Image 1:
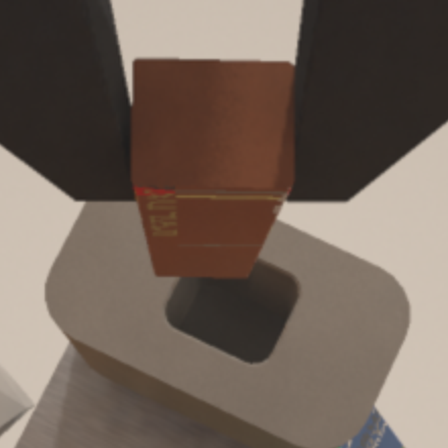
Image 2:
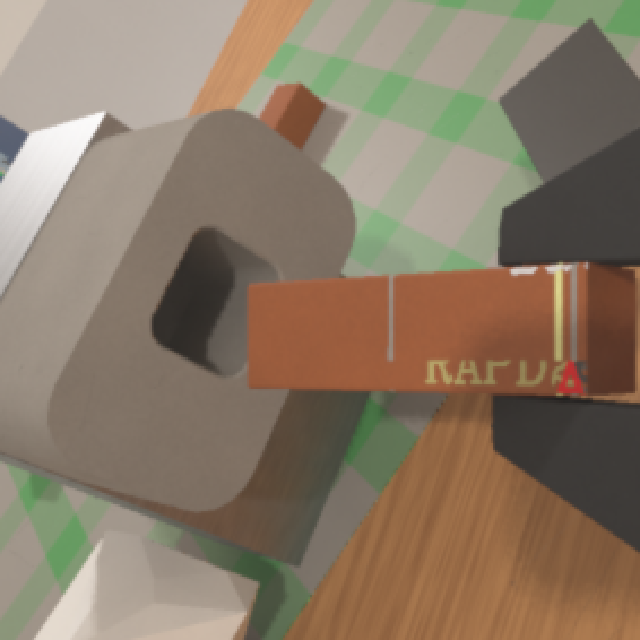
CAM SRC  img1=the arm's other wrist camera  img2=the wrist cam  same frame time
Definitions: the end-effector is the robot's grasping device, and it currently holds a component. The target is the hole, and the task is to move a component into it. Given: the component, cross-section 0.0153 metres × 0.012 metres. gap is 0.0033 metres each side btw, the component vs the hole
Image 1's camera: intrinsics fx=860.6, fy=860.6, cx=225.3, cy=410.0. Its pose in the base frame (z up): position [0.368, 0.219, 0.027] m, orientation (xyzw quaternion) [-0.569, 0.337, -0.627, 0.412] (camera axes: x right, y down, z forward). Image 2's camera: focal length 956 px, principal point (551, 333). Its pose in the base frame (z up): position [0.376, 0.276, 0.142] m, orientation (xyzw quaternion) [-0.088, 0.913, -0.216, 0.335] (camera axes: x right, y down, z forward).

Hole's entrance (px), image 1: (232, 301)
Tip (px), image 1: (201, 239)
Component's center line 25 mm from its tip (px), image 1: (205, 203)
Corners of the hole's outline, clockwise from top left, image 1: (201, 233), (306, 282), (263, 370), (157, 320)
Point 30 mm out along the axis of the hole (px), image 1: (235, 250)
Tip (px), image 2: (279, 336)
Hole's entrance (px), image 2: (221, 303)
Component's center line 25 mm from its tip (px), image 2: (406, 334)
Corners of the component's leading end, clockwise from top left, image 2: (248, 283), (309, 288), (309, 386), (247, 388)
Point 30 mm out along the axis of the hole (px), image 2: (328, 303)
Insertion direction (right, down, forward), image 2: [-0.76, -0.02, 0.65]
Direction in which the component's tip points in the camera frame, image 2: [-0.84, 0.02, 0.54]
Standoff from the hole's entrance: 23.5 mm
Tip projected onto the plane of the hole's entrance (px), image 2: (198, 333)
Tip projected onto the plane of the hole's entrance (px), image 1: (204, 281)
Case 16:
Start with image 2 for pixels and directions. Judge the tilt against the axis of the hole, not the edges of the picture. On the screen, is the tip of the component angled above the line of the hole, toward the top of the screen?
No
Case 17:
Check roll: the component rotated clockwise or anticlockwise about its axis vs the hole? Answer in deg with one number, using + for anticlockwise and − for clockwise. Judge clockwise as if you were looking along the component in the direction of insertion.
+26
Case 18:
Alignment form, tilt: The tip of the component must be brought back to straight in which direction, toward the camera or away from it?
The tip must be brought back 8° away from the camera.
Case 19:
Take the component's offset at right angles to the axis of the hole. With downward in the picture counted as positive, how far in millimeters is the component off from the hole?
+5.2 mm
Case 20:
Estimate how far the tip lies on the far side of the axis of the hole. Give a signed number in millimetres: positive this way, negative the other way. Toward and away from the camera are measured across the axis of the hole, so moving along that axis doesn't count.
-3.9
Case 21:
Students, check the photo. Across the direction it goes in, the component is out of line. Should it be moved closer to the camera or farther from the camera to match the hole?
Farther
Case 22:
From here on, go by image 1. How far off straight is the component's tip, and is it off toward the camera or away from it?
8°, away from the camera
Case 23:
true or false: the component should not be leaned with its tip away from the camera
true
